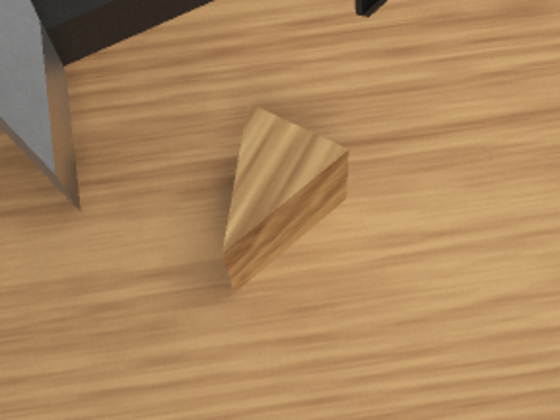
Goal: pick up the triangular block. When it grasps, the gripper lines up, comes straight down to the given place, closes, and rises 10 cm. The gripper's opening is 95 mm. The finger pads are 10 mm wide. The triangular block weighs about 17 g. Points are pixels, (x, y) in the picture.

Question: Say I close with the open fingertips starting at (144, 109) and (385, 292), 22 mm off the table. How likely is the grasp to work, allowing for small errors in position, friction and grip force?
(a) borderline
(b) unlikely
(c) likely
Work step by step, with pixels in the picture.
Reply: Way in: clear.
The fingers overlap it by 15 mm from their tips.
Width at the pads: 23 mm
Once gripped, the pads press on it about 20° from head-on.
Weight: about 17 g
Center of mass: (276, 192), 5 mm horizontally from the middle of where it's gripped
The pads can hold that.
Answer: c
